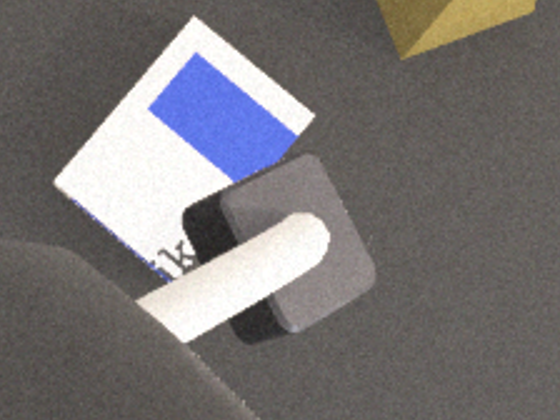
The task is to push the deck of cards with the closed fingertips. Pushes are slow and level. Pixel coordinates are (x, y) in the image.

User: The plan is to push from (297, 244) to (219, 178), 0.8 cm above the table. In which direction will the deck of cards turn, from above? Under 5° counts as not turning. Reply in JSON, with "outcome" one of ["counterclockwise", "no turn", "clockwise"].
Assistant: {"outcome": "no turn"}
